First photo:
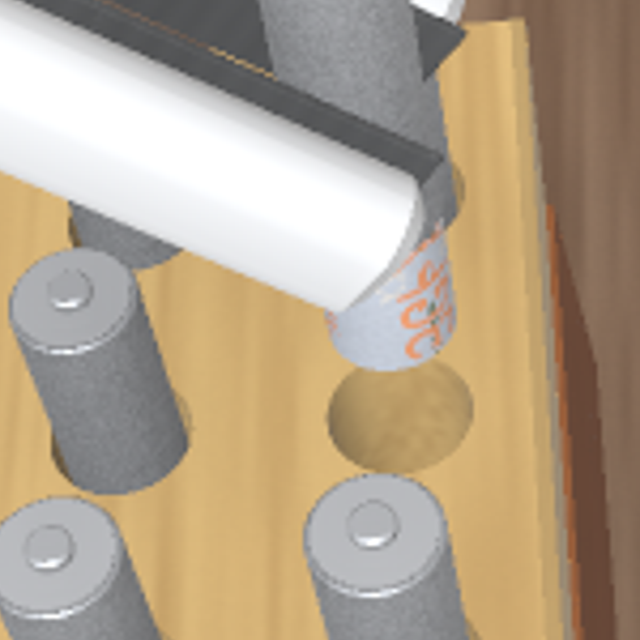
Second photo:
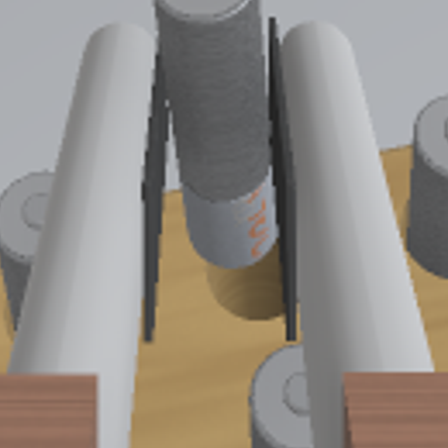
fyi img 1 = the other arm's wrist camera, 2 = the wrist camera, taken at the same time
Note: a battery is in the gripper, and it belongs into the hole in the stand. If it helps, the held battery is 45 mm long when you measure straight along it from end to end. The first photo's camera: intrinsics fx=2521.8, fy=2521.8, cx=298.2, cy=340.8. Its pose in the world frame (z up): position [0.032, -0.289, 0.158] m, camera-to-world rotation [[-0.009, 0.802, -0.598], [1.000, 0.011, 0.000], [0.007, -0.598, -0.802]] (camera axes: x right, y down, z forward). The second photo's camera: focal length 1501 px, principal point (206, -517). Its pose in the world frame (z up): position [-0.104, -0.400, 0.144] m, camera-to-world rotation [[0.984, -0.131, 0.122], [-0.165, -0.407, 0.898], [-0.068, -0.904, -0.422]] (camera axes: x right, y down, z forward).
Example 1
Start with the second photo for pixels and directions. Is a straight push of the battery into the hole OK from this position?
No. Shift the battery 2.6 mm to the right. Then guide it straight in.
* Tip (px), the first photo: (392, 322)
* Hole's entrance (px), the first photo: (399, 412)
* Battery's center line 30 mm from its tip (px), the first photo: (346, 61)
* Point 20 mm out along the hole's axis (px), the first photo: (370, 264)
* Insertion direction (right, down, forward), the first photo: [0.15, 0.59, 0.79]
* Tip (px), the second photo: (233, 224)
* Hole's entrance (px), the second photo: (257, 267)
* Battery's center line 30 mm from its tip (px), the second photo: (214, 63)
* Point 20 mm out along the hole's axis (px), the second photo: (253, 169)
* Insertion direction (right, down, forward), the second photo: [0.04, 0.83, 0.56]
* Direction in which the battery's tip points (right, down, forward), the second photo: [0.07, 0.83, 0.55]
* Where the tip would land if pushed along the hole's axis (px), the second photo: (235, 267)
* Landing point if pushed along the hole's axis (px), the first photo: (405, 387)
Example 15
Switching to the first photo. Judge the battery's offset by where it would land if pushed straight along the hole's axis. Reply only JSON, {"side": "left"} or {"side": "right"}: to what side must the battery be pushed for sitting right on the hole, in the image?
{"side": "left"}
